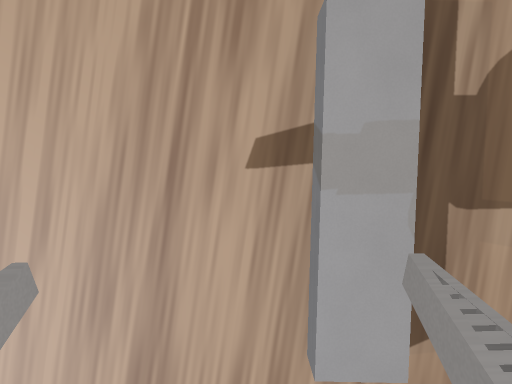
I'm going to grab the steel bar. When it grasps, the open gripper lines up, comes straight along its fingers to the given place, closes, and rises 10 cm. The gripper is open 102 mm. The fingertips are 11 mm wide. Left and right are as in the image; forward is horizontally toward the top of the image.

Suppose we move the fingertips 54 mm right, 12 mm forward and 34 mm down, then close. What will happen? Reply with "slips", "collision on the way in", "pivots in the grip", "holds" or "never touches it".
never touches it

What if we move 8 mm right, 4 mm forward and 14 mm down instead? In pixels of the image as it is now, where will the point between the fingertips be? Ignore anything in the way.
[250, 247]

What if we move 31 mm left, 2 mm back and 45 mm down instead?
[152, 247]
